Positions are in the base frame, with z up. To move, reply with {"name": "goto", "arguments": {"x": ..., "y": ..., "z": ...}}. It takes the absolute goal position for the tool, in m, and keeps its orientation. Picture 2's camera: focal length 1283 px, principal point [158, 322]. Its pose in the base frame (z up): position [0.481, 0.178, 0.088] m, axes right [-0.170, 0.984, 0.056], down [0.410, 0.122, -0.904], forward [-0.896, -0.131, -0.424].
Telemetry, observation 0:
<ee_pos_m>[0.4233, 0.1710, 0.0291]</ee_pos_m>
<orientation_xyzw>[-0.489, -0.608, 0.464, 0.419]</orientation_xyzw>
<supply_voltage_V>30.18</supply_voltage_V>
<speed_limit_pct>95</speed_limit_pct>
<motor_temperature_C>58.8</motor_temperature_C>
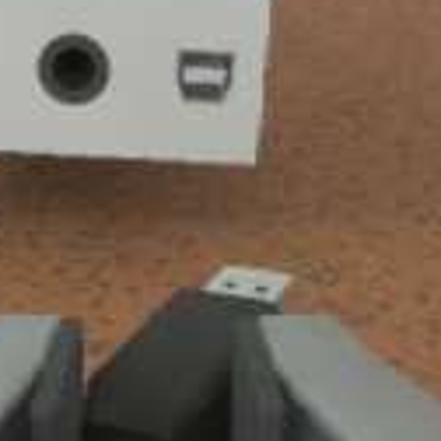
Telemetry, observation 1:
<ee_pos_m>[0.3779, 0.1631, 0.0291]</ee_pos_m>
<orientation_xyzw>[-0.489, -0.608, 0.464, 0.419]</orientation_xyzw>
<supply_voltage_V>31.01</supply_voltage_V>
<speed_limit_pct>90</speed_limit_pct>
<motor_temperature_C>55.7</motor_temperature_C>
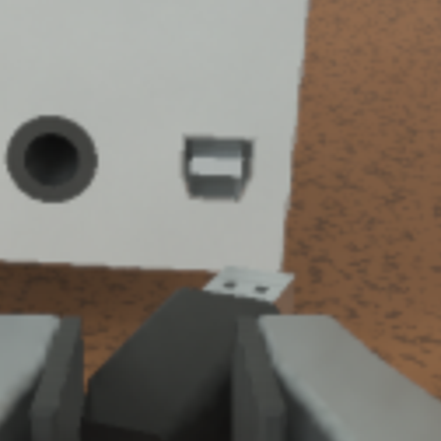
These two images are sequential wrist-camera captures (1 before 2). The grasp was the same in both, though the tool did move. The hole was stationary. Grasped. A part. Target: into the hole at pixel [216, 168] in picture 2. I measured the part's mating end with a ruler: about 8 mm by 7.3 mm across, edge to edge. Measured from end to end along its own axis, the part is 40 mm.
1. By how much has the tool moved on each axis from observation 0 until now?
[-0.0454, -0.0079, 0.0000]
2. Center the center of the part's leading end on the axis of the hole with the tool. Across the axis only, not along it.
{"name": "goto", "arguments": {"x": 0.3787, "y": 0.1586, "z": 0.0371}}
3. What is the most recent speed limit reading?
90%
